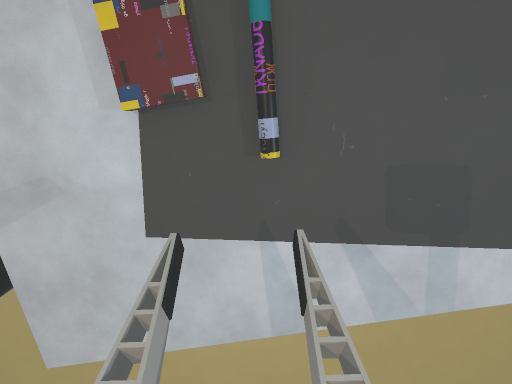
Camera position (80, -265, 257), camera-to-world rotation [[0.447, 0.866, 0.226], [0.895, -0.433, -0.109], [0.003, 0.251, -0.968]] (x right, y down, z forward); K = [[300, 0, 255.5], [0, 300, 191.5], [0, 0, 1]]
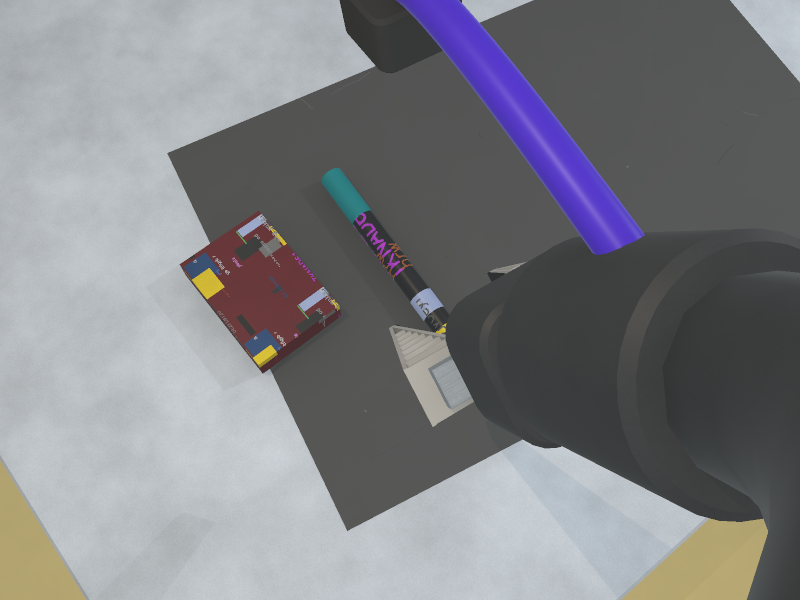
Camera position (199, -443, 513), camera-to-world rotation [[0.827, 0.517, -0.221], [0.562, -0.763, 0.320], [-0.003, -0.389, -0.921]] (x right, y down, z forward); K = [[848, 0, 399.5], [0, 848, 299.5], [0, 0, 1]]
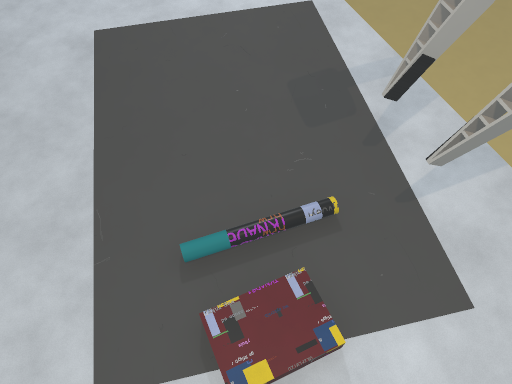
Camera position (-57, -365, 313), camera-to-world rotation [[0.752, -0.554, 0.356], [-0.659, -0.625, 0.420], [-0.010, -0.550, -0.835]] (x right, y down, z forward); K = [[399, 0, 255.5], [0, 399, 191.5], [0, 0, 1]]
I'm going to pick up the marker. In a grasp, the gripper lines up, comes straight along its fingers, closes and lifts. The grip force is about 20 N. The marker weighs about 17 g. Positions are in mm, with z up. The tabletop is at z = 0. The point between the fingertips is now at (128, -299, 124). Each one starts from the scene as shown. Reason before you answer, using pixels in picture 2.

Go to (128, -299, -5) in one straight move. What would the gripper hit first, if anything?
Path of the gripper's tip: (447, 309) to (437, 386)
Height above the table: 124 mm to -5 mm
After 122 mm, a finger hits the table at (404, 413).
Answer: The table

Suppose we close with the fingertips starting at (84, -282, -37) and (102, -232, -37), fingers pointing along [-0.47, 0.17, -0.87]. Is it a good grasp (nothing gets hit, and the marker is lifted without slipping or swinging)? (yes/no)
Open fingertips: (395, 346) and (456, 304)
Their height above the table: -37 mm
Way in: a finger hits the table at (419, 361).
Answer: no

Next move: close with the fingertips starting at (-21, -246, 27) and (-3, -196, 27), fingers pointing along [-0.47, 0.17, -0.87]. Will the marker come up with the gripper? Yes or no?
Open fingertips: (294, 186) and (360, 145)
Their height above the table: 27 mm
Way in: clear.
Between the pads: nothing. They close 10 mm short of it.
Answer: No
